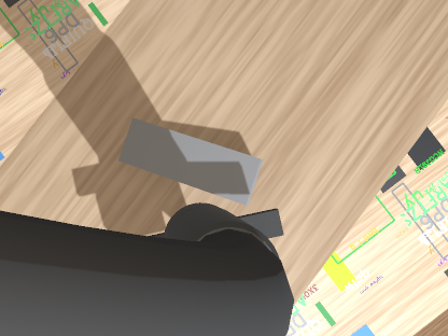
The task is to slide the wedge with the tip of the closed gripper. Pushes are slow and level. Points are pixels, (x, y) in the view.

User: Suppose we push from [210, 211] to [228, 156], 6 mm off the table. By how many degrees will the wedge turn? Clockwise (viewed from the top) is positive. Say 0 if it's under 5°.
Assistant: -37

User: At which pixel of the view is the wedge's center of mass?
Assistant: [204, 165]
